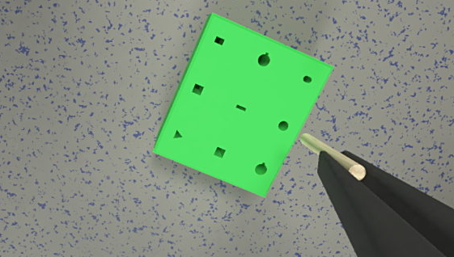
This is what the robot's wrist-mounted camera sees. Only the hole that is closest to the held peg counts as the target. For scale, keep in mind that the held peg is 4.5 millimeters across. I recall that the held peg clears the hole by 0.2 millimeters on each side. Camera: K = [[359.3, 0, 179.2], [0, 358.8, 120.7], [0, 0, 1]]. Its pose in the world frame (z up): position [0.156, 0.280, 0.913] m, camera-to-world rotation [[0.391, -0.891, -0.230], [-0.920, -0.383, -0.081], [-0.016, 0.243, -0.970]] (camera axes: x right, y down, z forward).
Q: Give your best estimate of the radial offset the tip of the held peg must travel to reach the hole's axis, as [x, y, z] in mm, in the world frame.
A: [-1.8, 2.3, 0.0]
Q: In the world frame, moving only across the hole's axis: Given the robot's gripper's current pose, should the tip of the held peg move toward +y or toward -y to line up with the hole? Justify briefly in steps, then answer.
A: Move to the right ≈ -2.8 mm, along [0.39, -0.92, 0.00]
Move toward the bottom of the picture ≈ 0.7 mm, along [-0.92, -0.39, 0.00]
y: -2.8 × -0.92 + 0.7 × -0.39 = 2.3 mm
Answer: +y
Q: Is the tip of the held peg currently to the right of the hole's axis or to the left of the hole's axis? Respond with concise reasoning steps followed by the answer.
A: Leading end at (305, 138), hole at (283, 125)
Gap along the axis ≈ 22.6 mm
Pushed straight in, it lands at (289, 124)
Its miss has a component of 6.1 px to the right
Scale that way ≈ 2.16 px/mm
Offset = 6.1 / 2.16 = 2.8 mm
Answer: Right
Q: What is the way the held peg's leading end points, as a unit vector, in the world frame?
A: [-0.08, -0.07, -0.99]
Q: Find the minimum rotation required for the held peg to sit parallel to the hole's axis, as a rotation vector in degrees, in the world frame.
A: [4, -4, 0]
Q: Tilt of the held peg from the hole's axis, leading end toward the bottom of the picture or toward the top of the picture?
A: Down
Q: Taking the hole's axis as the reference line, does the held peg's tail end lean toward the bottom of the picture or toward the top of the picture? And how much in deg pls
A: 6° up
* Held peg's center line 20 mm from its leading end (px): (322, 149)
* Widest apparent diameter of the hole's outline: 11 px
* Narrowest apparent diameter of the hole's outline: 10 px
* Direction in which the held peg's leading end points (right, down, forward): [0.05, -0.15, 0.99]
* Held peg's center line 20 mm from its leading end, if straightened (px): (323, 154)
